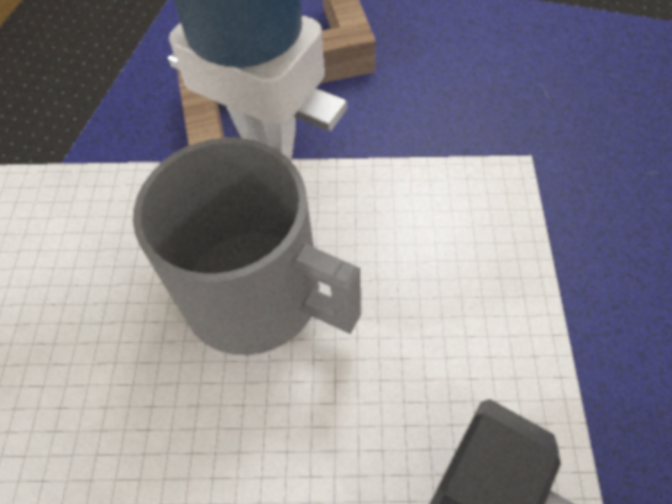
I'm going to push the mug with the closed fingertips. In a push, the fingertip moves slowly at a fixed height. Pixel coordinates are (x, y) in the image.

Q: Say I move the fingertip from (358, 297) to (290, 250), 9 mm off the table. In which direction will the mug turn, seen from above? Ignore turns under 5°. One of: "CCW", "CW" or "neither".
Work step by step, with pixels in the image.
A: In the image, it goes mostly left.
The center of mass is at (249, 262). Projected to the push's height, it's at (258, 287).
The push's line passes above the center of mass.
Pushing left, above the center of mass, turns it counterclockwise.
Answer: CCW
